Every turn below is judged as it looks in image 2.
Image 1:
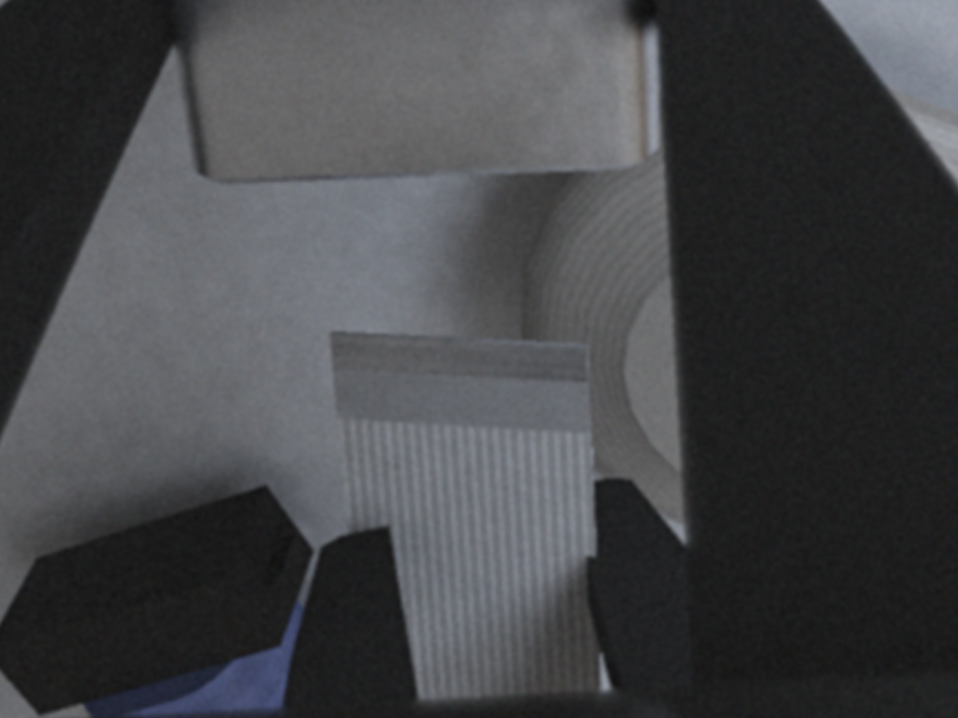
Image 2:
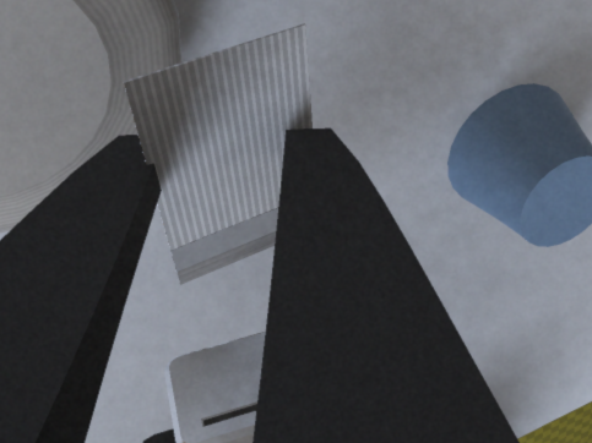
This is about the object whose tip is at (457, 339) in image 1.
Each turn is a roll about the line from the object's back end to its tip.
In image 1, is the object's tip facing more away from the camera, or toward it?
toward

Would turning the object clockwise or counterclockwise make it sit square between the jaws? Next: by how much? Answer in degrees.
25.6 degrees clockwise

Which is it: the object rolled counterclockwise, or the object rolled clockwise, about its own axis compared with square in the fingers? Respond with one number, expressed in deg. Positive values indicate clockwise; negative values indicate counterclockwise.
-25.6

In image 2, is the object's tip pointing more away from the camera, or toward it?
away
